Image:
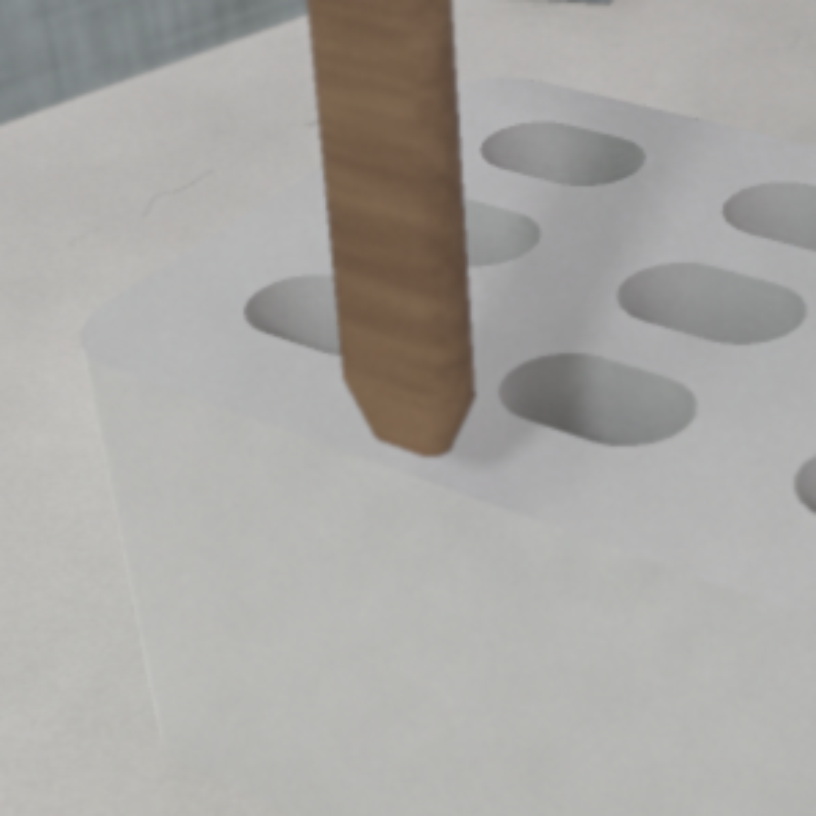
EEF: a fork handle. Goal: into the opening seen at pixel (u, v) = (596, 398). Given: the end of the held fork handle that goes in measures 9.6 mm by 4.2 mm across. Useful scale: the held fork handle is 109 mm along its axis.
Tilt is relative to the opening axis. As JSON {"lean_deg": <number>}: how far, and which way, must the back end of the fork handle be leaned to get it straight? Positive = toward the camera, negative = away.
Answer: {"lean_deg": 2}
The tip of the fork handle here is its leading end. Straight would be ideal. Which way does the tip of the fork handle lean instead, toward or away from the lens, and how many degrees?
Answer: Toward the lens, 2°
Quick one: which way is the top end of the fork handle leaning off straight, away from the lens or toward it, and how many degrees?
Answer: Away from the lens, 2°
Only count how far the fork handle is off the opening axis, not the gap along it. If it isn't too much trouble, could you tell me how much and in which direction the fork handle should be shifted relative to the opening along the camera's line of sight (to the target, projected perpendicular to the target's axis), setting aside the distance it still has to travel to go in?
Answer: 15.2 mm away from the camera
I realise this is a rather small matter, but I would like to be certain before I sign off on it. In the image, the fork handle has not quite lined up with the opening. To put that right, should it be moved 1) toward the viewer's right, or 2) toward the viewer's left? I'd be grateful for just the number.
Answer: 1
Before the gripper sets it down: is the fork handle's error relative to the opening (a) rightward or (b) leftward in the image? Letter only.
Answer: b
